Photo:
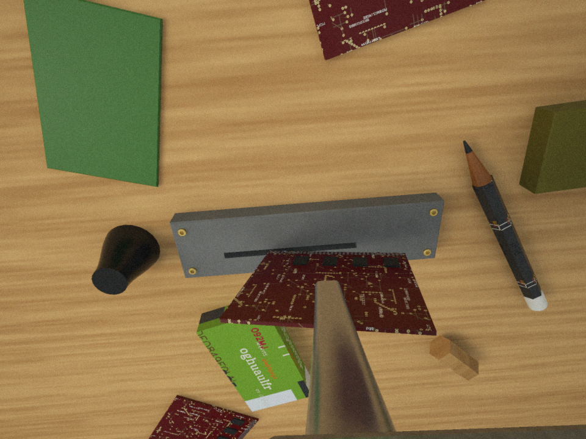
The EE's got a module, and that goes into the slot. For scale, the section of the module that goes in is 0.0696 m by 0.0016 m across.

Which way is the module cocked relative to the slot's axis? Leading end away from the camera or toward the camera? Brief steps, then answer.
If it were straight, the module would be seen about 36° from end-on
It's seen about 20° from end-on
Its rear end leans 36 - 20 = 16° toward the camera, so its leading end points away from the camera
Final answer: away
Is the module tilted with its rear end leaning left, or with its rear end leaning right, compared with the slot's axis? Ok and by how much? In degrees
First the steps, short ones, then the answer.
Leading end at [334, 253]
30 mm back along its center line: [330, 276]
If it were straight, that would be at [344, 292]
The difference has a component of 12.3 px left
At about 2.3 px/mm, that's 12.3 / 2.3 = 5.3 mm
Its rear end leans asin(5.3 / 30) = 10° that way, so its leading end points right
Final answer: left, 10°
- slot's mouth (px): [290, 250]
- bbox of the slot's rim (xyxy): [223, 242, 356, 258]
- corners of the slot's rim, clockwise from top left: [223, 252], [356, 242], [356, 247], [224, 258]
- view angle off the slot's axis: 34°
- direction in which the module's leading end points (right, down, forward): [0.18, -0.25, 0.95]
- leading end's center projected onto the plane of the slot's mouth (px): [332, 245]
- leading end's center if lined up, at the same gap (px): [291, 258]
